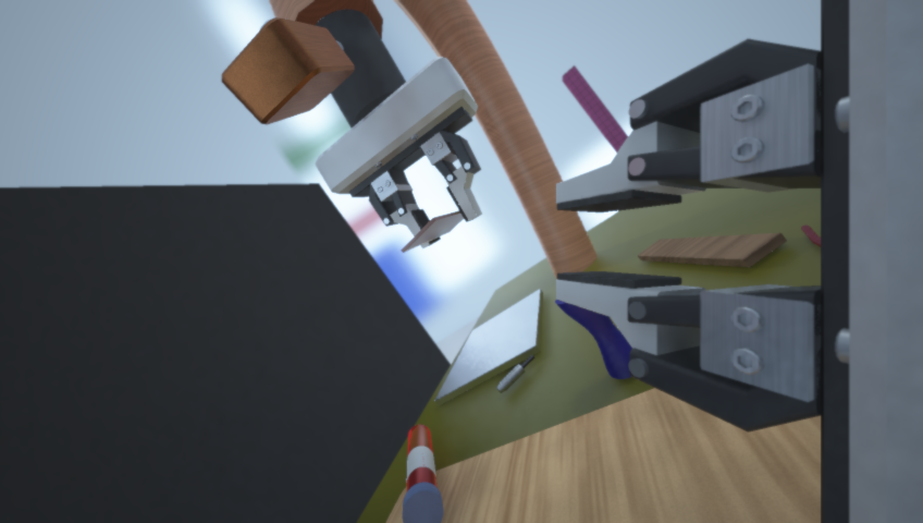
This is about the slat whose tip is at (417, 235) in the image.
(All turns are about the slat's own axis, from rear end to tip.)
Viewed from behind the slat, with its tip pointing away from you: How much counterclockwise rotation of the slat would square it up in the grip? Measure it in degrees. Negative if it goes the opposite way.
11
